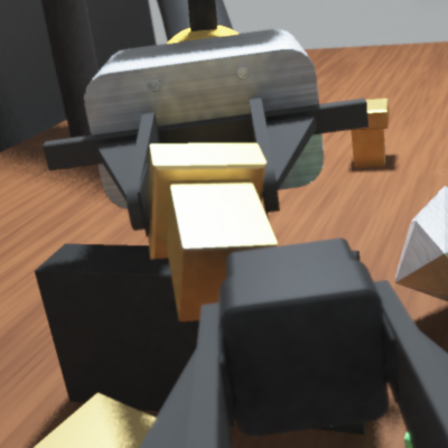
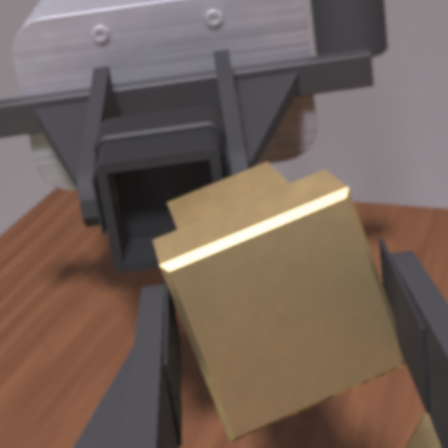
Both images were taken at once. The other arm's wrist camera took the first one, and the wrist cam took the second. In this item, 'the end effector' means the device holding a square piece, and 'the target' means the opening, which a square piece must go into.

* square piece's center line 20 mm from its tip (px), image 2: (256,264)

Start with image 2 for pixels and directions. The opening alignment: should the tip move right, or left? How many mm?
14.5 mm left

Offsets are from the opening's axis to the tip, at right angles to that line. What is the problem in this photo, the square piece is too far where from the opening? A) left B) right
B
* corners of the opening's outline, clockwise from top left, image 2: (106,173), (209,159), (222,250), (123,264)

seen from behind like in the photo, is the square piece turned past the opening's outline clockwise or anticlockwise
anticlockwise

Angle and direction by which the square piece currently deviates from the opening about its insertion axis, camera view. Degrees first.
12° counterclockwise

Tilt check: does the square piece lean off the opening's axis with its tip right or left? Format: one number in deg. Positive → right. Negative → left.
-7

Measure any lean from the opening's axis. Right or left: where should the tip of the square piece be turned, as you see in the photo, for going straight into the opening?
right
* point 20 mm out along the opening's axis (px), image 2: (164,261)

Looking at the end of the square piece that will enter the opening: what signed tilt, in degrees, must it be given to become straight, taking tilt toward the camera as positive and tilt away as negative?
11°

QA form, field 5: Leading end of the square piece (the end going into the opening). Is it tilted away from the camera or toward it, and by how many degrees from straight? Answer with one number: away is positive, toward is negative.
11°
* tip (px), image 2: (235,230)
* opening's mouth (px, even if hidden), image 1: (292,298)
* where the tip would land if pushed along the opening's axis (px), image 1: (228,309)
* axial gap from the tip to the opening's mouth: 11.1 mm

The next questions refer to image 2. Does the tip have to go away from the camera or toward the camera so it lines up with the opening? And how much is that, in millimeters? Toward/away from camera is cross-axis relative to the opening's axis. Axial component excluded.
0.7 mm away

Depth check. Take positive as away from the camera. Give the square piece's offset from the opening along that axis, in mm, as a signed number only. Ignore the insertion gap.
-0.7
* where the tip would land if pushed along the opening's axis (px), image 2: (232,205)
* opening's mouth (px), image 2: (165,212)
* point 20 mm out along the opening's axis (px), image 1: (283,255)
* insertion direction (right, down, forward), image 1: [0.04, 0.33, -0.94]
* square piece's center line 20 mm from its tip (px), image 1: (213,234)
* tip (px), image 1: (227,283)

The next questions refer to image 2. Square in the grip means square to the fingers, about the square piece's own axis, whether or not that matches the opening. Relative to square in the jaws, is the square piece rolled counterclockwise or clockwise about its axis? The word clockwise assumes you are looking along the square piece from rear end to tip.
counterclockwise

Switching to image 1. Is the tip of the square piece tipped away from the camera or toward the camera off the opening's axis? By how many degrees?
10 deg away

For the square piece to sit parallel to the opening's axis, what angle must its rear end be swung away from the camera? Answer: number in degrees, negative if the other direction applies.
+10
